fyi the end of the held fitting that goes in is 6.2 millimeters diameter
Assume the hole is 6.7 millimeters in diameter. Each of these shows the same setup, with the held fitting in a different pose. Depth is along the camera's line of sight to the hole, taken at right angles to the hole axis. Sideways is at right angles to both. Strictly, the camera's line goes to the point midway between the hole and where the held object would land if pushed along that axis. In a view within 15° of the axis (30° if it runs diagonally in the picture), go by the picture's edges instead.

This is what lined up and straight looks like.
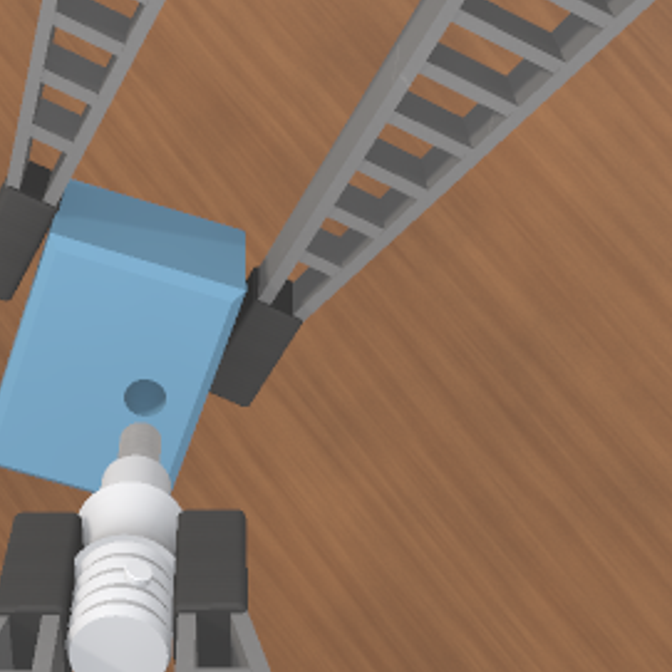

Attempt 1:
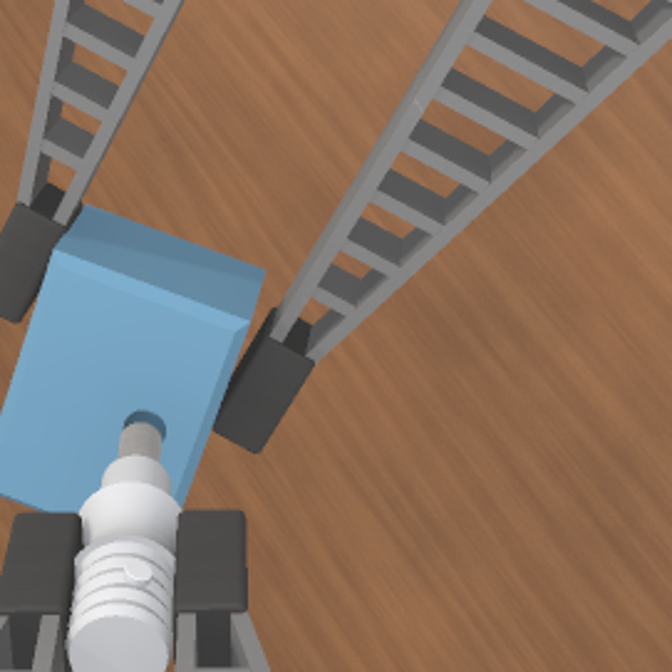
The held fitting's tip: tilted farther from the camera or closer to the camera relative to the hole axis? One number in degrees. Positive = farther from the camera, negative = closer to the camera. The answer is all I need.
-3

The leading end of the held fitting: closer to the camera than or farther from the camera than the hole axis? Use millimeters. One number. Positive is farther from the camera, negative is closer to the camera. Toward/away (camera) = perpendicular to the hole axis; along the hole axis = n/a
-0.1
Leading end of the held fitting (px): (140, 439)
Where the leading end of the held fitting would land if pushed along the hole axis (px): (144, 429)

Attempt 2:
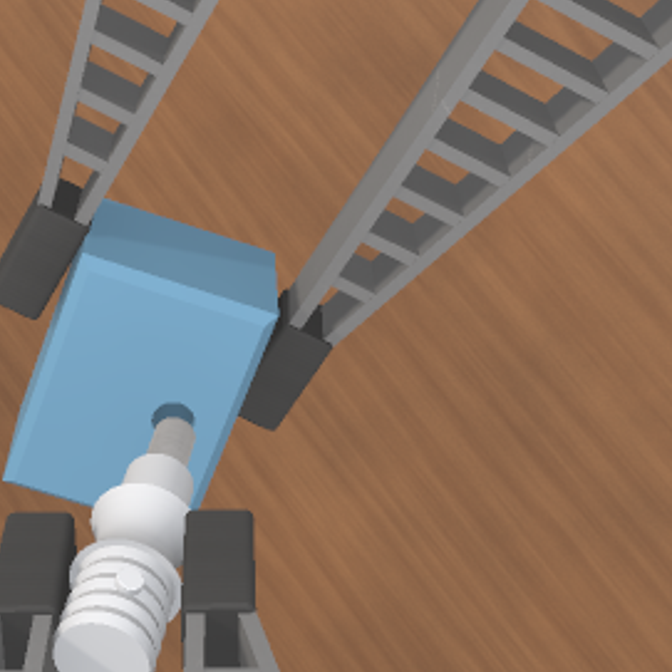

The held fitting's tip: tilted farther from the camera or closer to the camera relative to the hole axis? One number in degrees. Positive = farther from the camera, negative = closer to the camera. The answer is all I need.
-4

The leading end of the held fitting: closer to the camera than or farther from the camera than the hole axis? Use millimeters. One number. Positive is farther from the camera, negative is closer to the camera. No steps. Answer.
-3.4
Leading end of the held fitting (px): (175, 433)
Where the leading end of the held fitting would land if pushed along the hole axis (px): (177, 402)

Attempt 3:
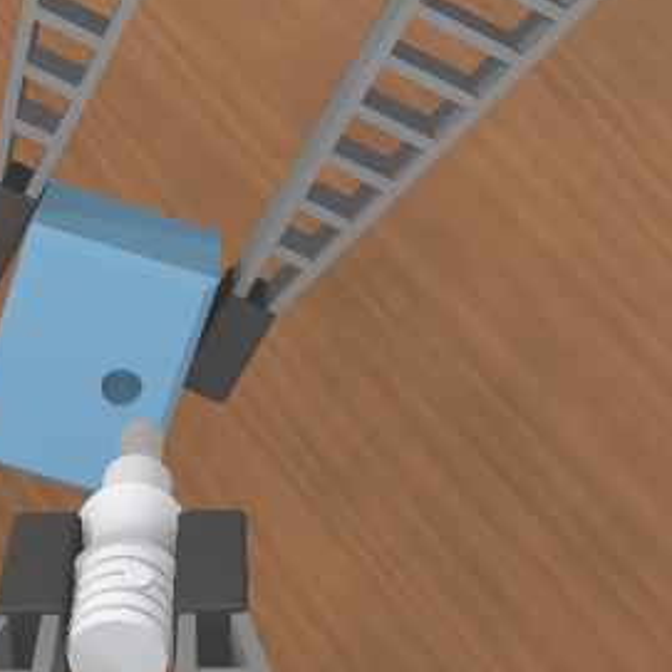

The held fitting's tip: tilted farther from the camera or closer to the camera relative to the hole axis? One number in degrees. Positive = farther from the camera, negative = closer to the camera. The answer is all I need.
-6

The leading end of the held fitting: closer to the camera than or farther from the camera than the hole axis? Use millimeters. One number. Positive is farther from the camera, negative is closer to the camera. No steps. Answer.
-1.5
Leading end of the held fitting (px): (142, 436)
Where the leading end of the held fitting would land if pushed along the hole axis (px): (149, 383)

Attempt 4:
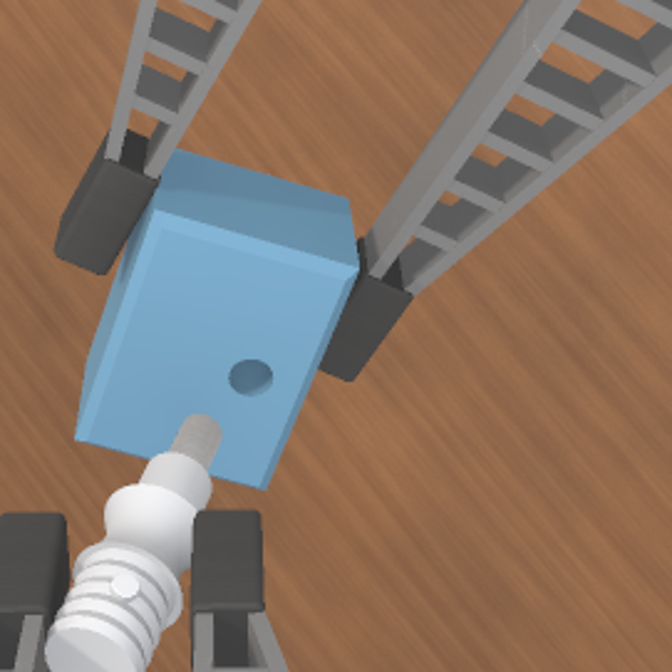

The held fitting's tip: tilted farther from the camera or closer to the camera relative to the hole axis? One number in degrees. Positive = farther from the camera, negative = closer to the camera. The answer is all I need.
-2

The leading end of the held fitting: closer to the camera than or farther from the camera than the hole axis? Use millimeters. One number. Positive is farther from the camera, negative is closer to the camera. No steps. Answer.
5.4
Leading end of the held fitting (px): (202, 430)
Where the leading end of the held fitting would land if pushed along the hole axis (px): (203, 407)

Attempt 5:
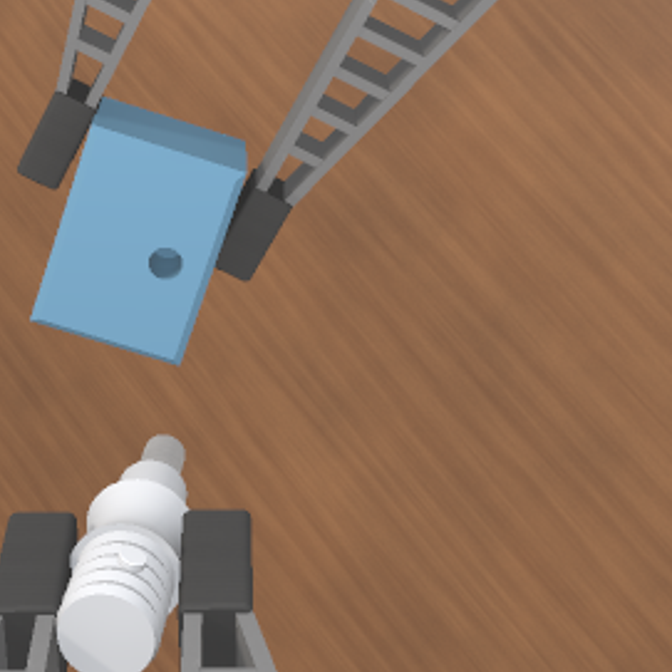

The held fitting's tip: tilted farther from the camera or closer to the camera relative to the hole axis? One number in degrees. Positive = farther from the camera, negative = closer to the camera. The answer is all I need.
0

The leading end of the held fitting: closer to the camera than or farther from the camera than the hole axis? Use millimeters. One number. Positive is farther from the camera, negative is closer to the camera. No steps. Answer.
3.2
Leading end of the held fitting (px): (165, 452)
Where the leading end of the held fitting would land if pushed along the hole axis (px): (180, 280)

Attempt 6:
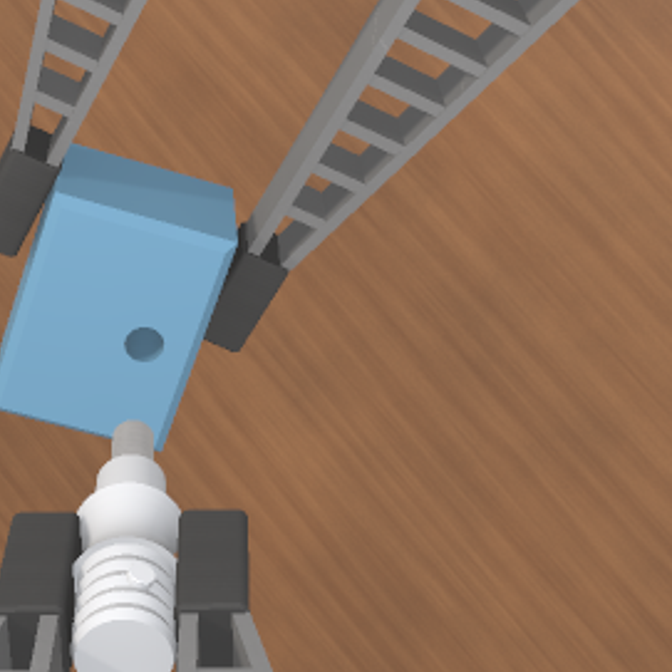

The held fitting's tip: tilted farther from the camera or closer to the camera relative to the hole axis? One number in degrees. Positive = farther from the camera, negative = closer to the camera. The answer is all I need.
0

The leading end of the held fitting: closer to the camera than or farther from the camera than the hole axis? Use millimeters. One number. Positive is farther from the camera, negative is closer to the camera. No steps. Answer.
-1.2
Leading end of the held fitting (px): (133, 436)
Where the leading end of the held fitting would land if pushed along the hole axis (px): (137, 338)

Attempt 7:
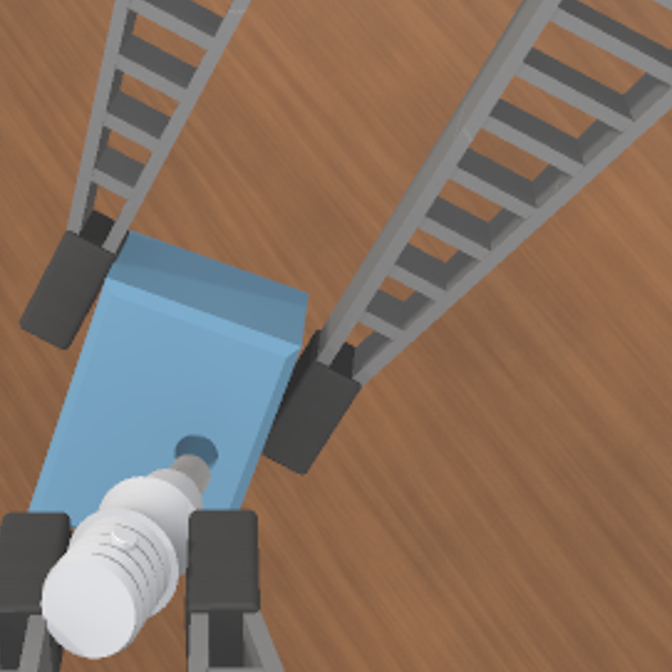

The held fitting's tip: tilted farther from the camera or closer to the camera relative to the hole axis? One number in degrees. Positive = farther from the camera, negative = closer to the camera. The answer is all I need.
6

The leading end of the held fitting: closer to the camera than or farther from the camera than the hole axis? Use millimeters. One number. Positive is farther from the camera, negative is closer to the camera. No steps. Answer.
0.0
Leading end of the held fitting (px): (191, 473)
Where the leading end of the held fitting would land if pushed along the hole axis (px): (196, 454)
